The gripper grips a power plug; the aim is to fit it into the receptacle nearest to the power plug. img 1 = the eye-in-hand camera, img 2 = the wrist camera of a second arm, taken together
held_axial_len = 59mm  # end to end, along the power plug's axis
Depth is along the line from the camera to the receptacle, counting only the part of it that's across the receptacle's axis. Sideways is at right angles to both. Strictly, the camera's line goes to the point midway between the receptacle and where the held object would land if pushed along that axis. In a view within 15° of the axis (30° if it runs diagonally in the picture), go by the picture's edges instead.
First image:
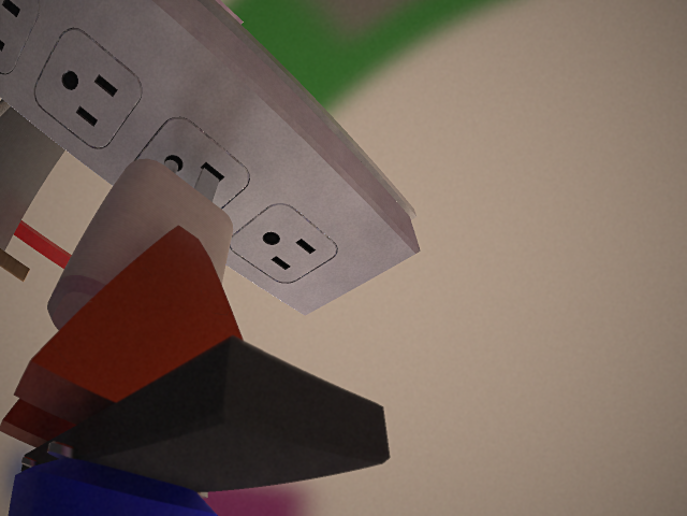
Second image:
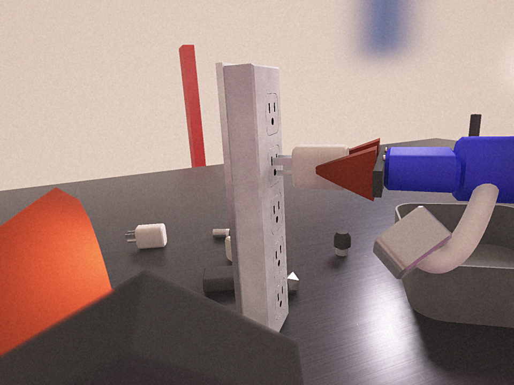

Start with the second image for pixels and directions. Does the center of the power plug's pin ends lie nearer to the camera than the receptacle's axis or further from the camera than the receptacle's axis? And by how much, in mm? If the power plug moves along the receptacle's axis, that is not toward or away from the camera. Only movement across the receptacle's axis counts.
further, 0.2 mm
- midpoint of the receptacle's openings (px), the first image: (188, 174)
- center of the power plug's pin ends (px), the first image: (185, 177)
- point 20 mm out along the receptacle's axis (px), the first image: (170, 215)
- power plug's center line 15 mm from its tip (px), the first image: (172, 206)
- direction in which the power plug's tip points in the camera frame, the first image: [-0.07, -0.71, 0.70]
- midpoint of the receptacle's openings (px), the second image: (274, 165)
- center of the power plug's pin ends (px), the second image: (276, 165)
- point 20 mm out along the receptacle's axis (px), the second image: (297, 166)
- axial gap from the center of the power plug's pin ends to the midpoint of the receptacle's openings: 1.4 mm
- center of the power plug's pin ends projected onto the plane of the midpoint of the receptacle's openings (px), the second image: (274, 165)
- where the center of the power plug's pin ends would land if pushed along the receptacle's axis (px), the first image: (187, 174)
